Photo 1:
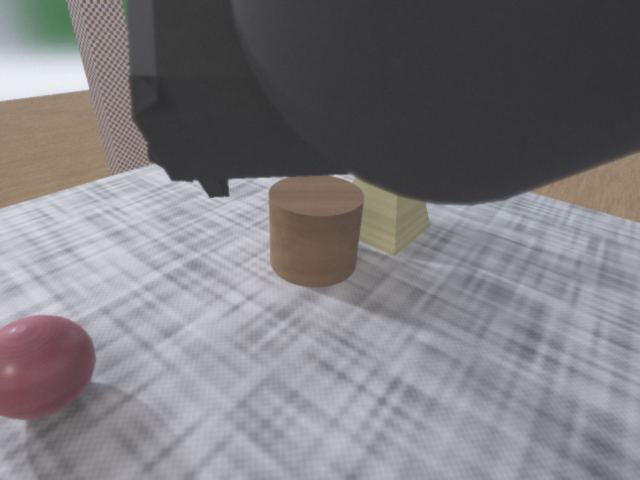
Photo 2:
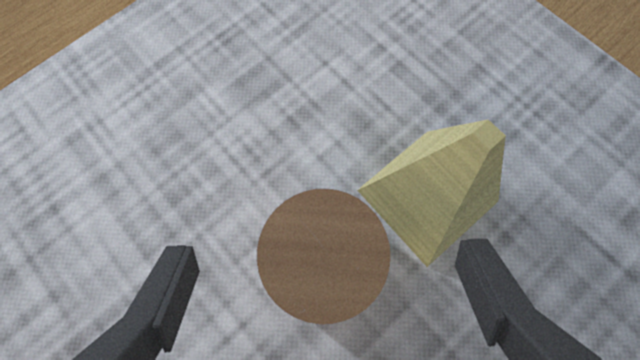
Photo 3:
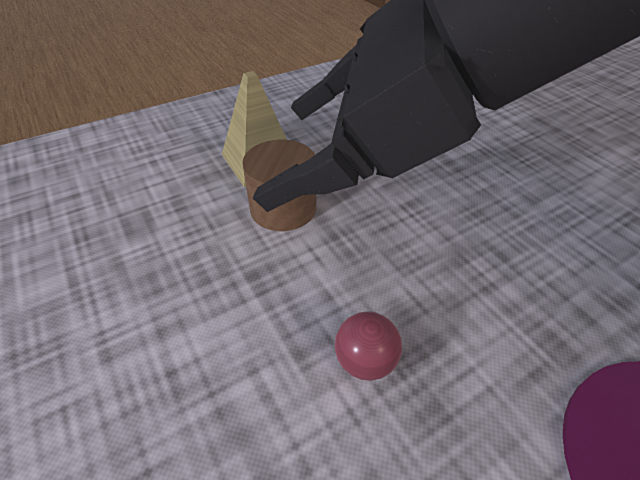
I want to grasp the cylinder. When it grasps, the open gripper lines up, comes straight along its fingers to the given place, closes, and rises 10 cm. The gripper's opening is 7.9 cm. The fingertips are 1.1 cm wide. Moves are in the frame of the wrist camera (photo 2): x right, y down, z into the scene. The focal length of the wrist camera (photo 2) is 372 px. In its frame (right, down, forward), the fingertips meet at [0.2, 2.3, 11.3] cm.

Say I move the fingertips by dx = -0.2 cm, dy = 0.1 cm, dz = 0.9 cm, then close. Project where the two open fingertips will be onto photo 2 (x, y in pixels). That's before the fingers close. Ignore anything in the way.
[201, 254] and [441, 249]

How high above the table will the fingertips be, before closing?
3.5 cm

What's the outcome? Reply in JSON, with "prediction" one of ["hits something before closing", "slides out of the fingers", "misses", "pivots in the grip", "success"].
{"prediction": "success"}
